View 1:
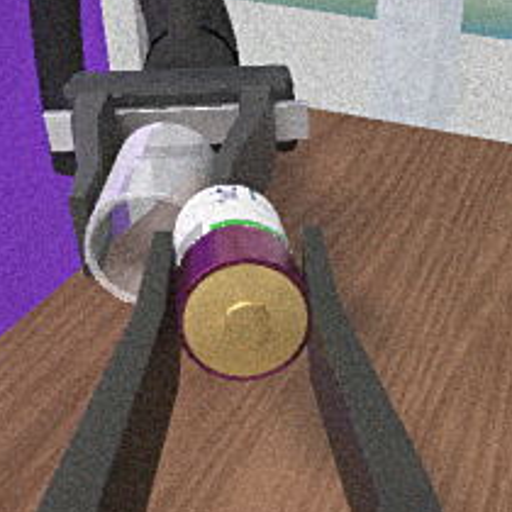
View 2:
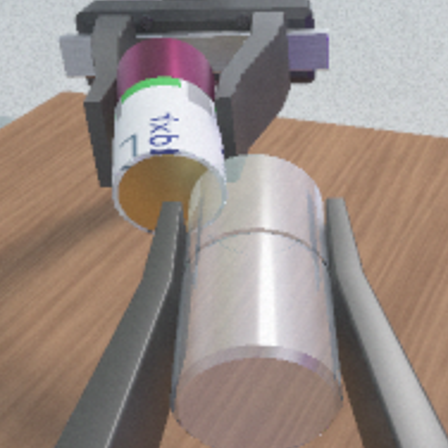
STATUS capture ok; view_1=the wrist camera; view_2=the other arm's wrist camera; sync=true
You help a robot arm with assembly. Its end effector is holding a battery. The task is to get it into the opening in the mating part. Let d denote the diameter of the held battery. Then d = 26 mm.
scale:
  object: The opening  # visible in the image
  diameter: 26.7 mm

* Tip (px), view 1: (229, 236)
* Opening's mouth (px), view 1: (149, 252)
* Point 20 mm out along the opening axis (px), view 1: (140, 288)
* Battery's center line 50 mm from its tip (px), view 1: (246, 322)
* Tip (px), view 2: (170, 196)
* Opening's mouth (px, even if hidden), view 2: (257, 209)
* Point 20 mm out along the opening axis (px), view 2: (257, 162)
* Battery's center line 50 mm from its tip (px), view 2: (166, 80)
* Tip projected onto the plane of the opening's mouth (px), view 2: (170, 199)
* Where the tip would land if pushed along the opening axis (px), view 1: (229, 234)

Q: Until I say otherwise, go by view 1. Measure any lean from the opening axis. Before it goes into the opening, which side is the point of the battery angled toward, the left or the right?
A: It's angled toward the left.

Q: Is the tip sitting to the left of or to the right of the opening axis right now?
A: Right

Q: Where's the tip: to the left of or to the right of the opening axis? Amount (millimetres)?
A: Right, 18 mm

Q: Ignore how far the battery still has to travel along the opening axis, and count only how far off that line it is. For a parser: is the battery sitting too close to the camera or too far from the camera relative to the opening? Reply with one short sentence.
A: It is too close to the camera.

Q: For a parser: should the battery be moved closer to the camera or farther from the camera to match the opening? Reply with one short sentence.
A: It should be moved farther from the camera.

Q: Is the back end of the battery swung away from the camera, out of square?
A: No

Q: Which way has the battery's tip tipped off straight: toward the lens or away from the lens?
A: Away from the lens, by 5°.

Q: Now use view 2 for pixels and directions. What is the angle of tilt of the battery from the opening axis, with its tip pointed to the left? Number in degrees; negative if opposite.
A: -6
